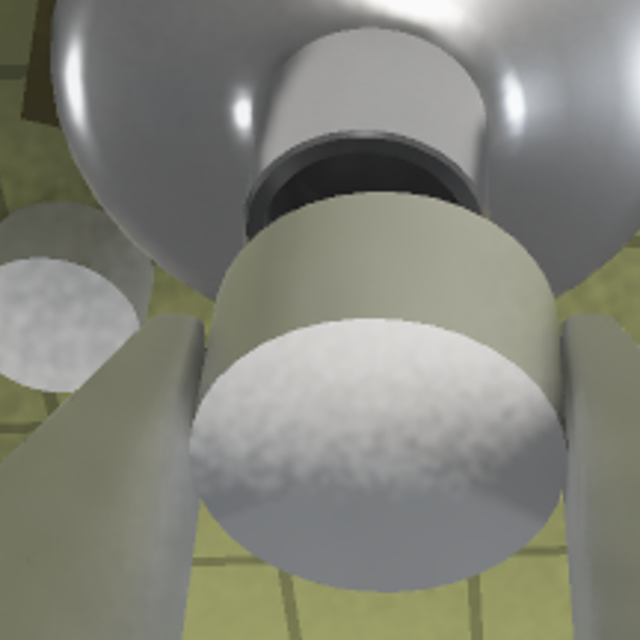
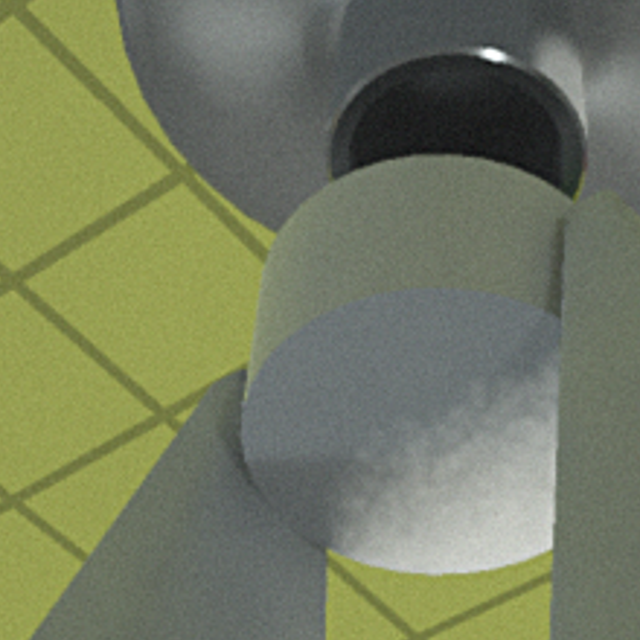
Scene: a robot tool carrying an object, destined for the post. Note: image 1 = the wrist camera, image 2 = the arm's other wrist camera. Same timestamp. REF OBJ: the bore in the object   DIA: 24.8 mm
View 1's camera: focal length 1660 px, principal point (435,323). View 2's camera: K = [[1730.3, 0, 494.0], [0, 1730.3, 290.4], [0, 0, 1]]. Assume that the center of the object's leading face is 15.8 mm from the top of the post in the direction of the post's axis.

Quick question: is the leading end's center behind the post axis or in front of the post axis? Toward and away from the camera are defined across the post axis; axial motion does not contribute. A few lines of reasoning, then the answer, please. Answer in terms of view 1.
View 1: leading end at (386,331), post at (365,237)
View 2: leading end at (440,300), post at (456,163)
Let g be the gap along the axis, d the offset away from view 1's camera, and s the offset to the right in view 1
s ≈ 2.3 mm
In view 1 it looks 7.8 mm out along the axis: 0.59 g + 0.81 d - 0.01 s = 7.8
In view 2 it looks 11.2 mm out along the axis: 0.57 g - 0.71 d + 0.41 s = 11.2
Solving: g = 15.7 mm, d = -1.8 mm
Answer: In front
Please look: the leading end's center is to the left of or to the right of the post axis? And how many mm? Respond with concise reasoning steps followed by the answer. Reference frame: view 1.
Leading end at (386,331), post at (365,237)
Gap along the axis ≈ 15.8 mm
Pushed straight on, it lands at (391,223)
Its miss has a component of 25.2 px to the right
Scale that way ≈ 10.81 px/mm
Offset = 25.2 / 10.81 = 2.3 mm
Answer: Right, 2.3 mm
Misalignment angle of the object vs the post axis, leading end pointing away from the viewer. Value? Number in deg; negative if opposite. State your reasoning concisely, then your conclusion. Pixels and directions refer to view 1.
If it were straight, the object would be seen about 39° from end-on
It's seen about 39° from end-on
Its tail end leans 39 - 39 = 0°
Answer: 0
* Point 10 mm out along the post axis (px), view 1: (361,304)
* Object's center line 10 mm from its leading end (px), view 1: (381,409)
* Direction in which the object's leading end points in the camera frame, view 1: [0.02, -0.63, 0.78]
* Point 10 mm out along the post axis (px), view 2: (455,231)
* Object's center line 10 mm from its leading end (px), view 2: (439,382)
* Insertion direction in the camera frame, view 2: [-0.01, -0.63, 0.78]
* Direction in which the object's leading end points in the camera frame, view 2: [-0.02, -0.63, 0.78]
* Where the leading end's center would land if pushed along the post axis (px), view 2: (443,188)
